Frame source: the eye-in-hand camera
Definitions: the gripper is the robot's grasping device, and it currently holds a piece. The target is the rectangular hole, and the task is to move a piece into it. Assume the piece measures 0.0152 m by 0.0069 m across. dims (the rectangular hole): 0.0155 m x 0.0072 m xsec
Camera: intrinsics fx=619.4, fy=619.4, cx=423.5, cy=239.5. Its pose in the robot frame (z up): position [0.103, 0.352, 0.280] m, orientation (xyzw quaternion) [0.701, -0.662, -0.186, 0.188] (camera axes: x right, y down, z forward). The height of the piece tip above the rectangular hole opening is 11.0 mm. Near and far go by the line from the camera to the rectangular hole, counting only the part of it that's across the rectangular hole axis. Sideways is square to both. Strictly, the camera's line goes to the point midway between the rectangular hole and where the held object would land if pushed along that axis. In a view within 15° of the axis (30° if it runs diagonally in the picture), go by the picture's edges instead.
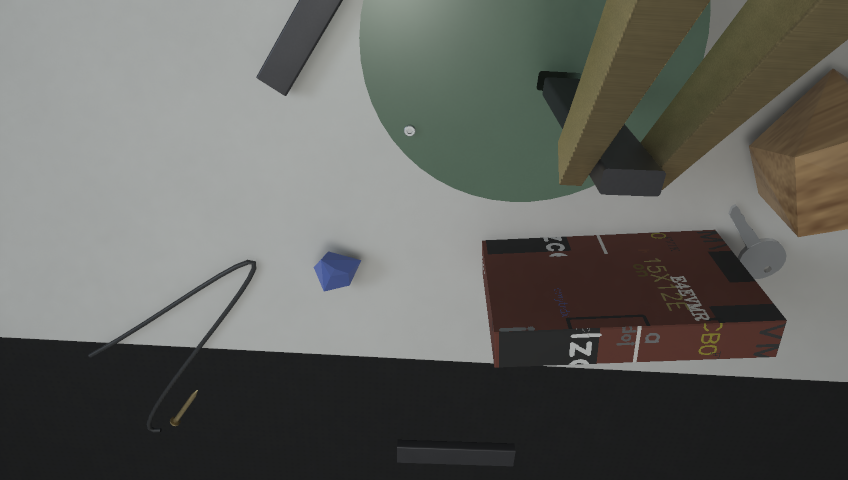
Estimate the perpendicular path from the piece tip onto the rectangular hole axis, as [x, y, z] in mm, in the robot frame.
[-1.1, 0.1, 0.0]
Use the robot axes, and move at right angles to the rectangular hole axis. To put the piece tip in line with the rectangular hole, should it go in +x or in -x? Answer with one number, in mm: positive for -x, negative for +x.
1.1
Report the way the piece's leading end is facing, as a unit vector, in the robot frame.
[0.00, 0.03, -1.00]
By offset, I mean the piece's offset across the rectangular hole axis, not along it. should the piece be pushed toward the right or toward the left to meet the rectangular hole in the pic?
toward the left
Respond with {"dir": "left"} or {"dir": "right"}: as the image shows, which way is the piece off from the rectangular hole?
{"dir": "right"}
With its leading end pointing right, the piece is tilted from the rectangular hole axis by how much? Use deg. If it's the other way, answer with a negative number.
-1
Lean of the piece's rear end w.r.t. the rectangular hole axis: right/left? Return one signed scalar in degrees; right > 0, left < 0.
1
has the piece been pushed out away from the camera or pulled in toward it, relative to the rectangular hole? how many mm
pulled in toward the camera, 0.8 mm
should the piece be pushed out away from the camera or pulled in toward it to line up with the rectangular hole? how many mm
pushed out away from the camera, 0.8 mm
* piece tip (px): (565, 88)
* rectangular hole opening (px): (558, 81)
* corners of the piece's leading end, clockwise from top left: (544, 77), (588, 79), (585, 98), (541, 96)
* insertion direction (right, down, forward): [0.01, -0.51, 0.86]
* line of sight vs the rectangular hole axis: 20°
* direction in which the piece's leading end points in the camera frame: [-0.02, -0.51, 0.86]
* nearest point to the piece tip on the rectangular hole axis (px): (564, 91)
